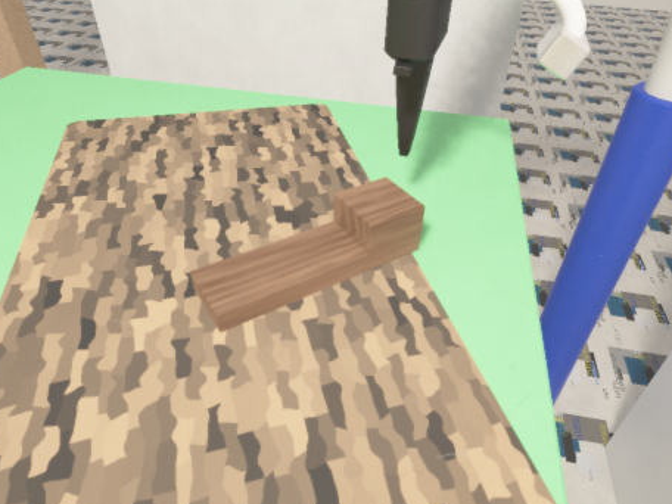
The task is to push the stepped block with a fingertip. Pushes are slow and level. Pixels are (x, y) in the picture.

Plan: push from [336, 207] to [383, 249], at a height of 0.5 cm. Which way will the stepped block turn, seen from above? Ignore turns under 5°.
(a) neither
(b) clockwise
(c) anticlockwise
b
